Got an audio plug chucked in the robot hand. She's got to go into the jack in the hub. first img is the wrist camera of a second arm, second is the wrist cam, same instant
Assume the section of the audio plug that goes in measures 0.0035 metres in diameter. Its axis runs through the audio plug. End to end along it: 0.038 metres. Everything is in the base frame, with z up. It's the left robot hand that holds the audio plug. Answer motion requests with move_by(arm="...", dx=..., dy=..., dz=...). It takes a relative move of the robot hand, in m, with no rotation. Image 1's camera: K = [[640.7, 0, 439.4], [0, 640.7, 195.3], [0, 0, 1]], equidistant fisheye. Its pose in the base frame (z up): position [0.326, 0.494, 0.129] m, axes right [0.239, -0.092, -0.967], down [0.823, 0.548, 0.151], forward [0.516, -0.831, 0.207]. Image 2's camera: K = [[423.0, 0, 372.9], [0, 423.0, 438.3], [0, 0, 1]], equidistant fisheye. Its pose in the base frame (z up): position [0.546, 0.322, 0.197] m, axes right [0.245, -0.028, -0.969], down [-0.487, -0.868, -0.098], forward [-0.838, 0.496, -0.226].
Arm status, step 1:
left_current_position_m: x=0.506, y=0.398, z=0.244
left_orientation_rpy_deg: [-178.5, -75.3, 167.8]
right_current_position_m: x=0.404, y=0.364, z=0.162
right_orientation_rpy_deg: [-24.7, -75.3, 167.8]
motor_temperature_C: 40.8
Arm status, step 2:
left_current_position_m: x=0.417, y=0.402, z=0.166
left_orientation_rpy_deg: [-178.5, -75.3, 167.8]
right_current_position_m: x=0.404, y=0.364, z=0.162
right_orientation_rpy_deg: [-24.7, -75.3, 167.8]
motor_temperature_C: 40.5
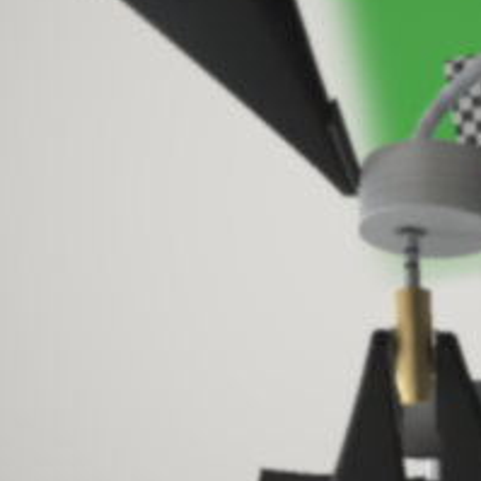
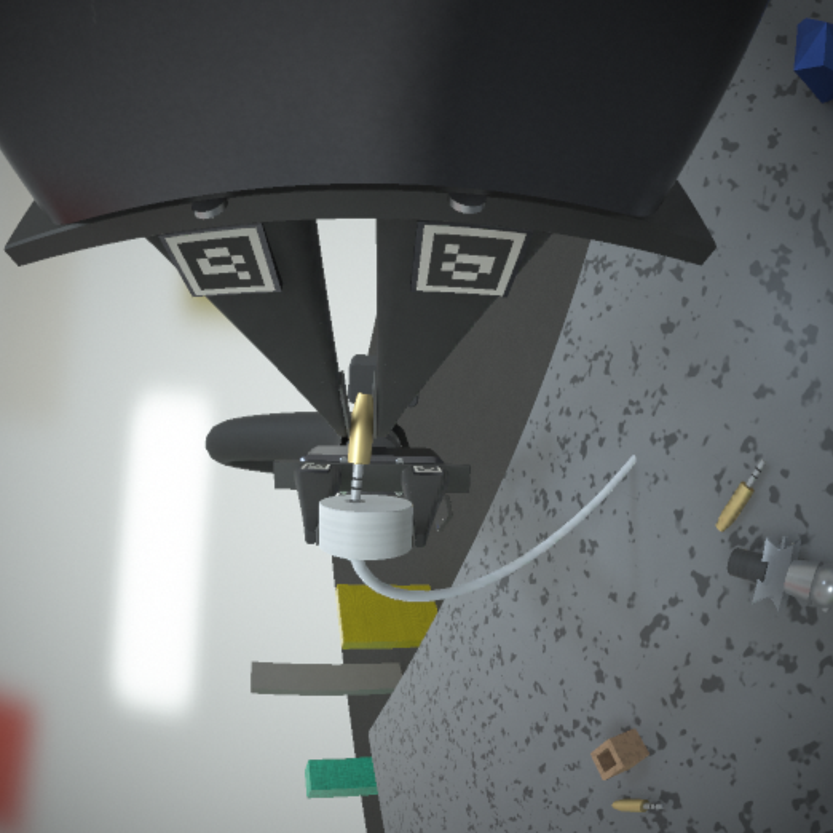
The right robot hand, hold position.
move_by(arm="right", dx=0.000, dy=0.000, dz=0.000)
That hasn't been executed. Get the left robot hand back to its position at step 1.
move_by(arm="left", dx=0.089, dy=-0.004, dz=0.078)
